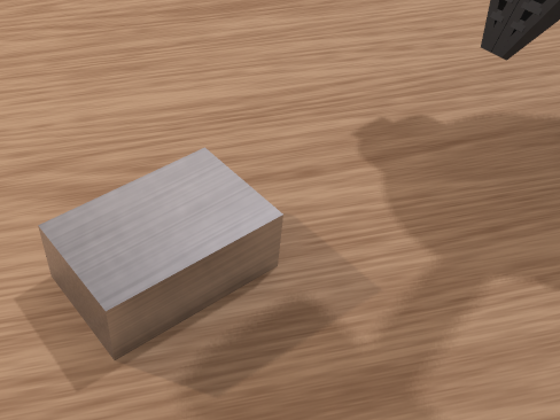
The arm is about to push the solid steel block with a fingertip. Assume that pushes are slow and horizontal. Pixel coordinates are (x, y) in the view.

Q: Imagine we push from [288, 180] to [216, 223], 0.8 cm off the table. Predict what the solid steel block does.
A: It slides along with almost no turn.
